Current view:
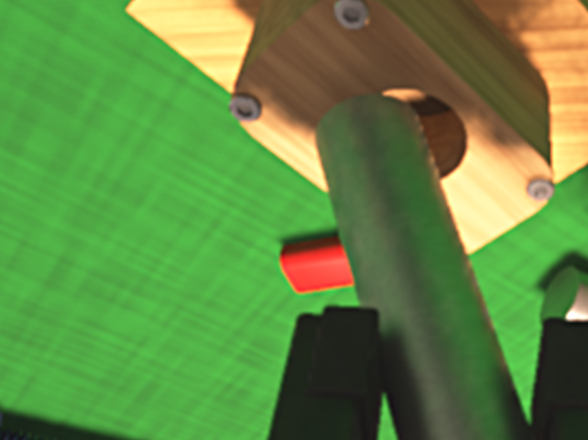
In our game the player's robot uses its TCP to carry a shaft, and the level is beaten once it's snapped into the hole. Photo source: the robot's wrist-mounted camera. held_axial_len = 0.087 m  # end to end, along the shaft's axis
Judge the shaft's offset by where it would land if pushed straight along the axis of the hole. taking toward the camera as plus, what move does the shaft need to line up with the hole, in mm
-3.7 mm
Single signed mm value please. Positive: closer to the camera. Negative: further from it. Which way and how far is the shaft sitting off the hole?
3.7
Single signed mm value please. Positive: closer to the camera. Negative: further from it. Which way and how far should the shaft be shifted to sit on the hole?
-3.7
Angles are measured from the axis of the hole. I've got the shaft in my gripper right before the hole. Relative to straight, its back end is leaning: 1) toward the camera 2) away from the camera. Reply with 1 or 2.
2
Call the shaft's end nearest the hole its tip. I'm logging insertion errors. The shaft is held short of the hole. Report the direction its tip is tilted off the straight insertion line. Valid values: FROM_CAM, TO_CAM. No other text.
TO_CAM
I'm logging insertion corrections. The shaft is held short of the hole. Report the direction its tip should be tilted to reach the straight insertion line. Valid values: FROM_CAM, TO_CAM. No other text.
FROM_CAM
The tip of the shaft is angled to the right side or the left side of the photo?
It is angled to the left side.
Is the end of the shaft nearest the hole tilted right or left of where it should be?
left
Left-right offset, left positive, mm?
9.1 mm
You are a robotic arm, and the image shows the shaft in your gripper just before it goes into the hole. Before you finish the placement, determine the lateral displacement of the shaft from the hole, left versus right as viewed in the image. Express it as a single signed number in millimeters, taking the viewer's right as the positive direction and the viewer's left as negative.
-9.1 mm
